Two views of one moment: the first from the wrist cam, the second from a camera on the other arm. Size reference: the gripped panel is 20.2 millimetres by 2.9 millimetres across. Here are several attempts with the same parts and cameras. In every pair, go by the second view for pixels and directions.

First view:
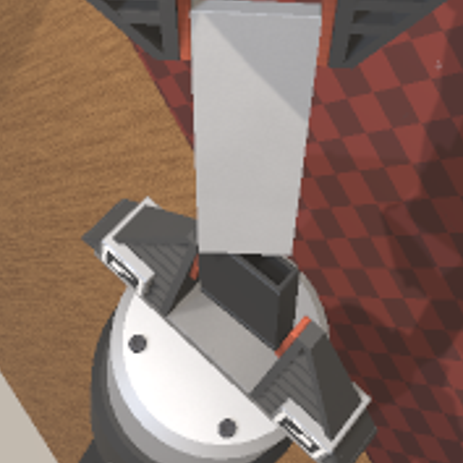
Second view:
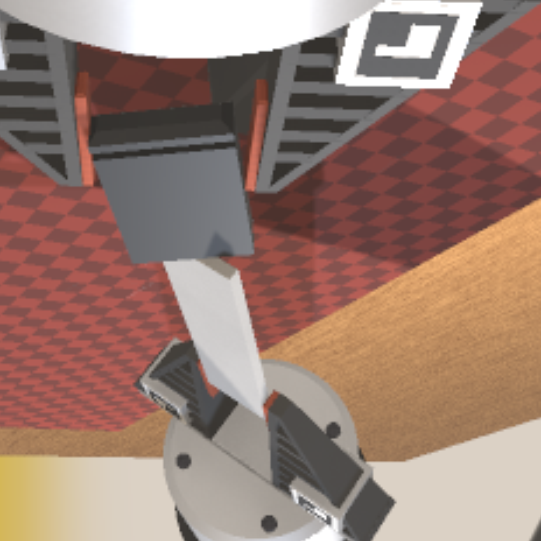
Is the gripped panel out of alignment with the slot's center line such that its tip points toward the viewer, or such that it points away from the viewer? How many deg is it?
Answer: Toward, 2°
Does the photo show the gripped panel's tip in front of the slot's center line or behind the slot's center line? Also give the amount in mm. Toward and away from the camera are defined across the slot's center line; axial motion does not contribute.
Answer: In front, 0.6 mm
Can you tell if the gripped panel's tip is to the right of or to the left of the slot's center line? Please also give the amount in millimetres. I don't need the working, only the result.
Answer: Left, 0.2 mm
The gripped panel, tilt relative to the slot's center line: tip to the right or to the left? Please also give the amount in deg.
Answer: Left, 1°
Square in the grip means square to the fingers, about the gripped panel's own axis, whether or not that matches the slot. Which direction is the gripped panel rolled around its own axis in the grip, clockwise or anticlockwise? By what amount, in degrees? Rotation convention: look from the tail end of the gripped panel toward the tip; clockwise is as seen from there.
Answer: 0°

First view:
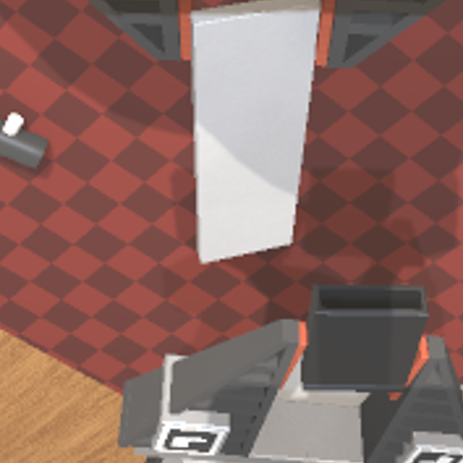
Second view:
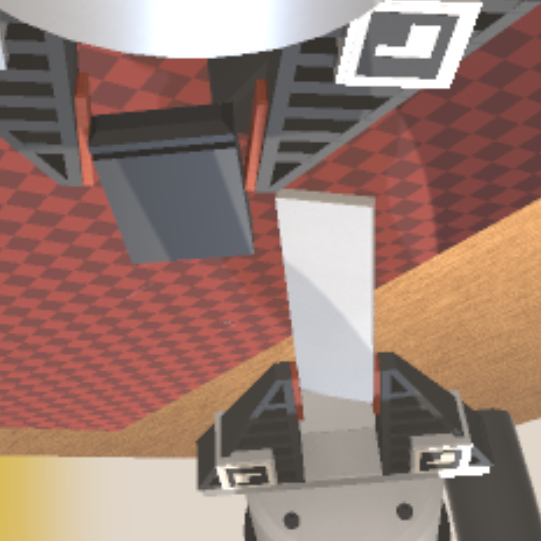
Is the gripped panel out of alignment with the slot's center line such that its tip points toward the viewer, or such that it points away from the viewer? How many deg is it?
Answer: Away, 6°
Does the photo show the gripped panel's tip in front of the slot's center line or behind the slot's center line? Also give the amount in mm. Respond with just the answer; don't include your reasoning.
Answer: Behind, 8.4 mm
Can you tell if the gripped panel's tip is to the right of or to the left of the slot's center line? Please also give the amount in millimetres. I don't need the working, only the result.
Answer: Right, 27.9 mm
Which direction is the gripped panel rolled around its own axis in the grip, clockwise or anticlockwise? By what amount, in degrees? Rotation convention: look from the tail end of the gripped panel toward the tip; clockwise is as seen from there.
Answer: Anticlockwise, 16°

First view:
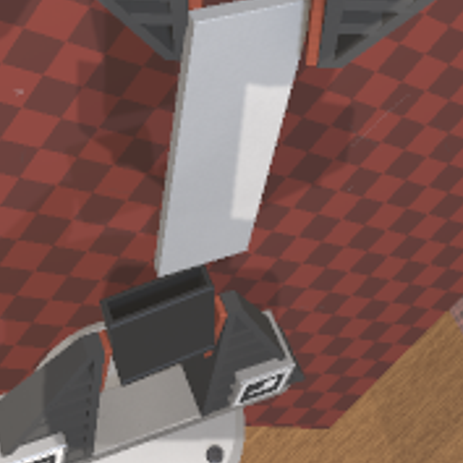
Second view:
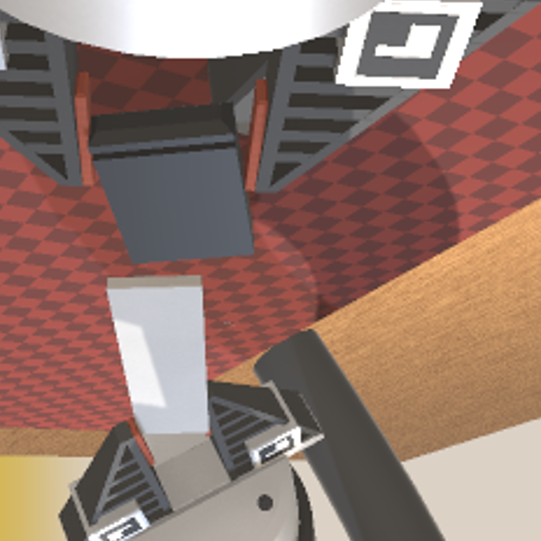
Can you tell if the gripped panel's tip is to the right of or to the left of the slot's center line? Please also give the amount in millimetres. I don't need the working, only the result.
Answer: Left, 10.0 mm
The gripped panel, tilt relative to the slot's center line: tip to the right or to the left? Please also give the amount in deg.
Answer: Right, 7°
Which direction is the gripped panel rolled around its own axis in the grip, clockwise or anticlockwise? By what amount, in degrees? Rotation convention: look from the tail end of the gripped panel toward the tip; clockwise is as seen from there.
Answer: Anticlockwise, 24°

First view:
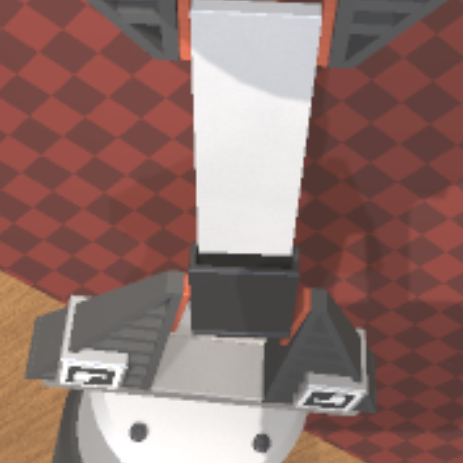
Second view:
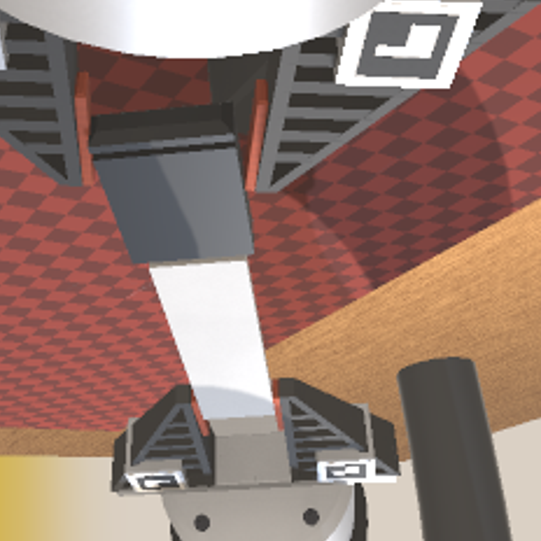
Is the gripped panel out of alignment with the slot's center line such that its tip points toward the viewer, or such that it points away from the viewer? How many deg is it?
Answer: 0°
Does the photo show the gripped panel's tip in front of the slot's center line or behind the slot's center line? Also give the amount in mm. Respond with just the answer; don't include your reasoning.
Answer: 0.0 mm
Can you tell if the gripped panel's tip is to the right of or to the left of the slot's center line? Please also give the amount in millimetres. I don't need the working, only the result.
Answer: 0.0 mm
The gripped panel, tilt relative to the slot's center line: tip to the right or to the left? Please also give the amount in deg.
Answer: 0°
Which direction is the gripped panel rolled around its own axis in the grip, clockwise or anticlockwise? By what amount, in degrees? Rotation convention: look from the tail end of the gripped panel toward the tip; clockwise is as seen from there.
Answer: 0°

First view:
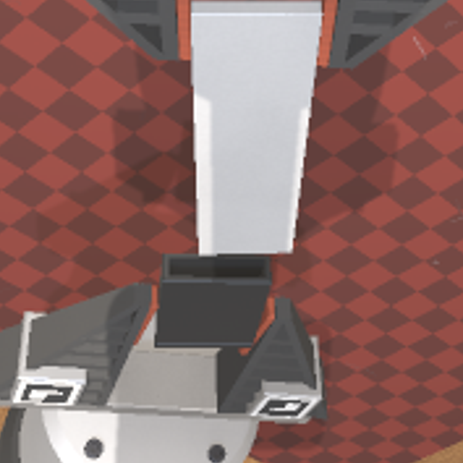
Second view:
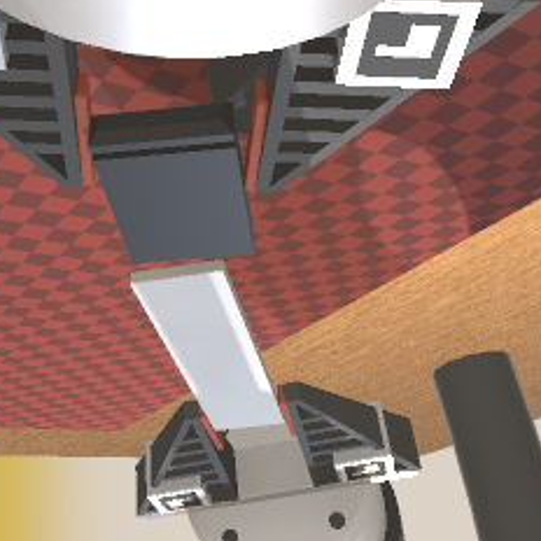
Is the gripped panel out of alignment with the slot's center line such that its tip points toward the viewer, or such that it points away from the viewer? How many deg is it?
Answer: Away, 2°
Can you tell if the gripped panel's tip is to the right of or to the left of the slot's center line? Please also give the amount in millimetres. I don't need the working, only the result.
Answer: Left, 5.0 mm
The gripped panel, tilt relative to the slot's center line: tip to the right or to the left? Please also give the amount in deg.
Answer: Left, 5°
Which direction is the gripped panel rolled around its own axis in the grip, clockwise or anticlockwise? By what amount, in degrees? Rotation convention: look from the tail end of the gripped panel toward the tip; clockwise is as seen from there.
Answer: Anticlockwise, 4°

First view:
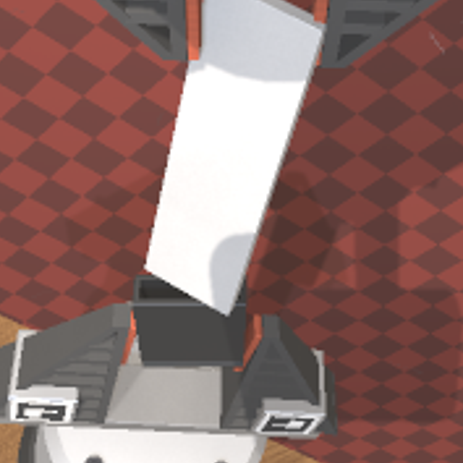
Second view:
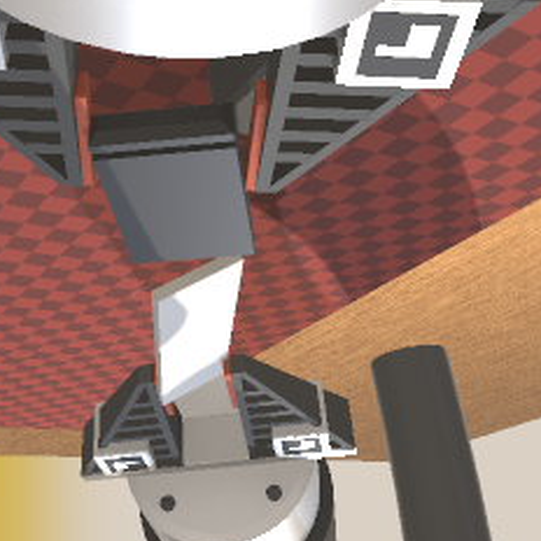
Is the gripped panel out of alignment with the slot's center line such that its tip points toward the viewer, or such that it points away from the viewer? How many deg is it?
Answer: Toward, 11°
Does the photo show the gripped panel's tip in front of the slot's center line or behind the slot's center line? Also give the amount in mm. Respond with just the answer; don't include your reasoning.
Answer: In front, 2.7 mm
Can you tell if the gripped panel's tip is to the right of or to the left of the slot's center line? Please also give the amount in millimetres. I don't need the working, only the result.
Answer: Left, 0.7 mm
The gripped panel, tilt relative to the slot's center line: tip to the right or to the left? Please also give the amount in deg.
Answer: Right, 8°
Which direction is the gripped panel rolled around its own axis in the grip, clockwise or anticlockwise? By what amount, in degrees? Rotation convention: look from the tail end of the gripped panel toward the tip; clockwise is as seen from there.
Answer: Clockwise, 26°
